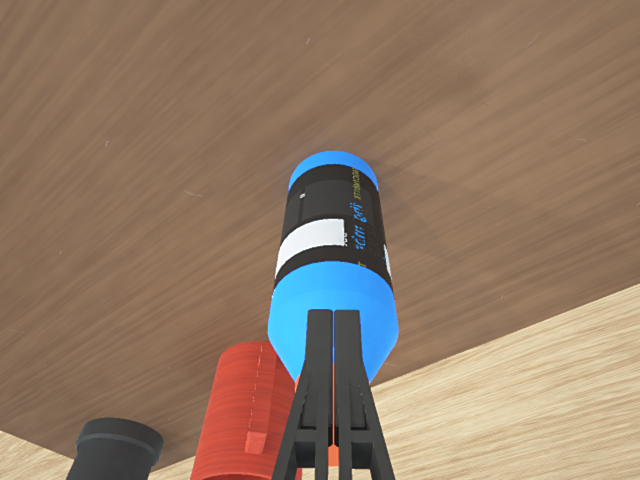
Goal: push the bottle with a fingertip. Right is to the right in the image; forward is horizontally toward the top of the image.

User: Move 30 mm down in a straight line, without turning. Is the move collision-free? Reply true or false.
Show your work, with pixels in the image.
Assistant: Path of the gripper's tip: (333, 320) to (333, 249)
Height above the table: 145 mm to 115 mm
Nothing is in the way.
Answer: true
